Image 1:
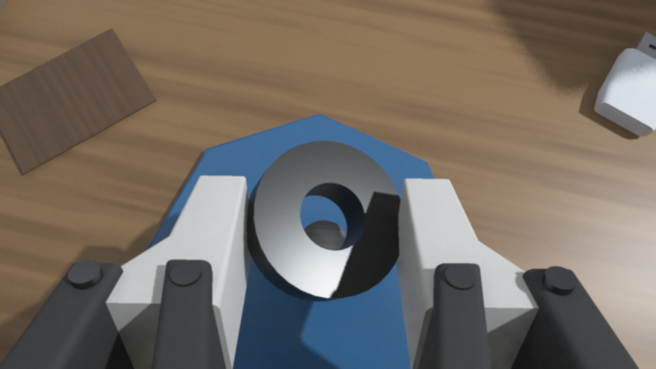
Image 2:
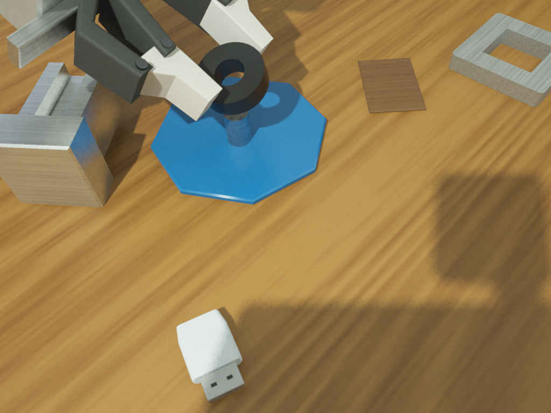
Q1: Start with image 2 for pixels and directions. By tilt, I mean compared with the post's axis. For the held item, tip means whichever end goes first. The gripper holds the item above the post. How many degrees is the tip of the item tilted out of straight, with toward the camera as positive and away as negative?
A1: -15°

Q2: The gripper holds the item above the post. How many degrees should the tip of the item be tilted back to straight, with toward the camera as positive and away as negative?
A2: +15°

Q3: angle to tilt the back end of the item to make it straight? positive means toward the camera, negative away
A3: -15°

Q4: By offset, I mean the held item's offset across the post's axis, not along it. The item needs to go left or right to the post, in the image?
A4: Left

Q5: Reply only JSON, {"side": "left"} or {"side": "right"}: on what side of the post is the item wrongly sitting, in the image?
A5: {"side": "right"}

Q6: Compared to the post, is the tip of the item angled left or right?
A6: Right.

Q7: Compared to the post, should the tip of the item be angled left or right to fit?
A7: Left.
